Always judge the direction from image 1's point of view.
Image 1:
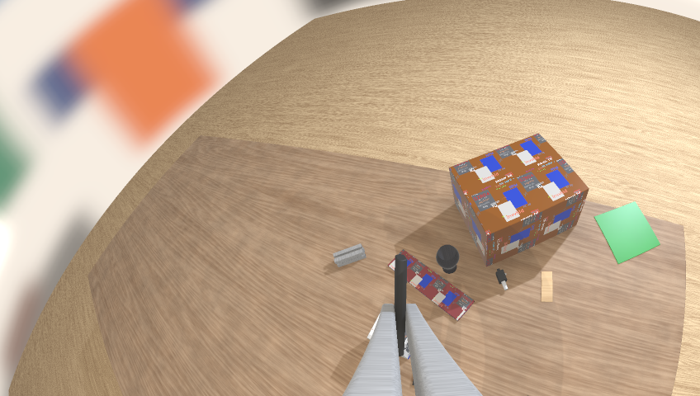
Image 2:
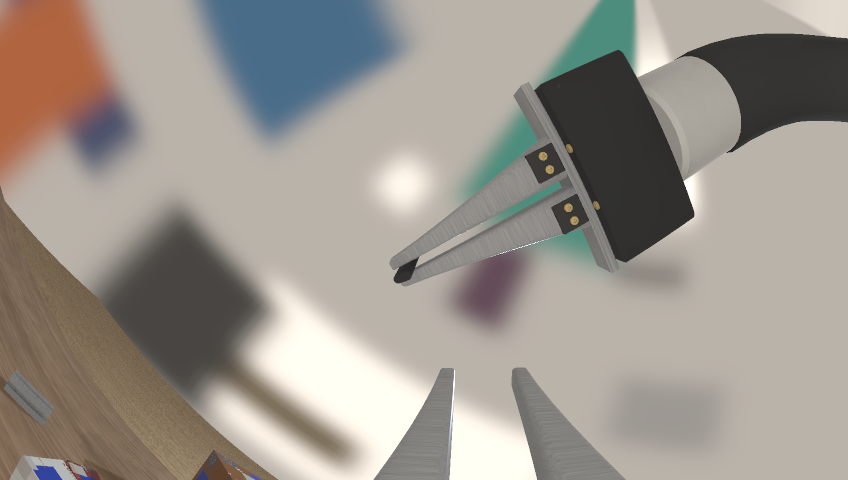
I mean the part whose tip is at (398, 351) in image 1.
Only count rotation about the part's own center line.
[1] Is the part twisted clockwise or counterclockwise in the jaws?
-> Counterclockwise
